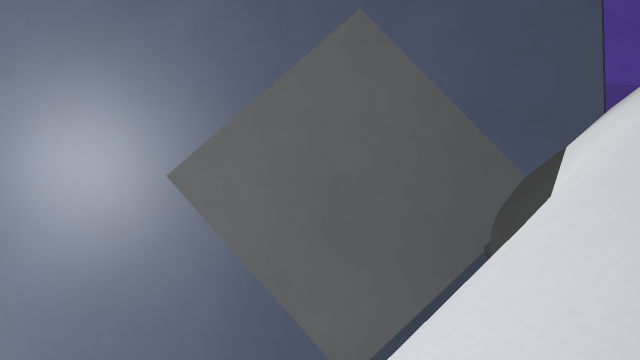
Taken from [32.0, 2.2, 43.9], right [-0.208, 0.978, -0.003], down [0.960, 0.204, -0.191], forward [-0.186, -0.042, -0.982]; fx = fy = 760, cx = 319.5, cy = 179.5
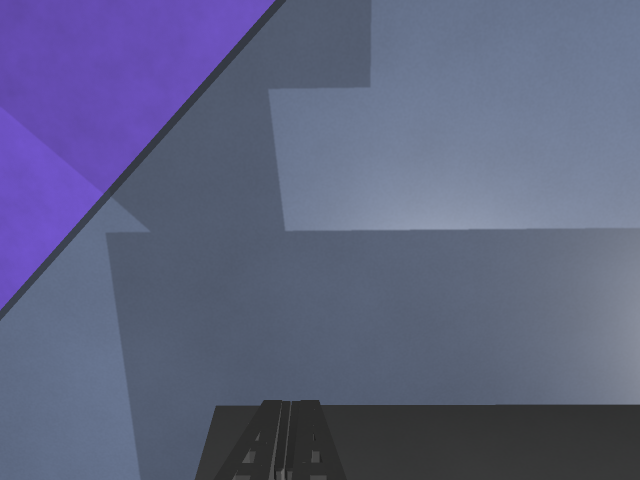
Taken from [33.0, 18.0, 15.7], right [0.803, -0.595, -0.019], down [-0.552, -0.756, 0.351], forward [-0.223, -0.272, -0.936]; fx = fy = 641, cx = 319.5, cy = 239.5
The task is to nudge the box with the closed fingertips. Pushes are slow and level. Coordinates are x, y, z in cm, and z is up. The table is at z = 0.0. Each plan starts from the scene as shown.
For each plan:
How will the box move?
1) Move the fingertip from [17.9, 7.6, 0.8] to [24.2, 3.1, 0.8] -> It slides along with almost no turn.
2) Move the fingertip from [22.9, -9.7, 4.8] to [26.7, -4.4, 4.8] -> It slides, and turns counterclockwise by about 10° (seen from above).
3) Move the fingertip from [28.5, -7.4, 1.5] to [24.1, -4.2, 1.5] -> It slides, and turns clockwise by about 20° (seen from above).
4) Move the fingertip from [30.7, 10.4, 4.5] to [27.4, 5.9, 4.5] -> It slides along with almost no turn.
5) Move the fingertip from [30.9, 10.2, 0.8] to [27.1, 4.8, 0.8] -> It slides along with almost no turn.
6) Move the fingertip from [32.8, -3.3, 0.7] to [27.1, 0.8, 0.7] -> It slides along with almost no turn.
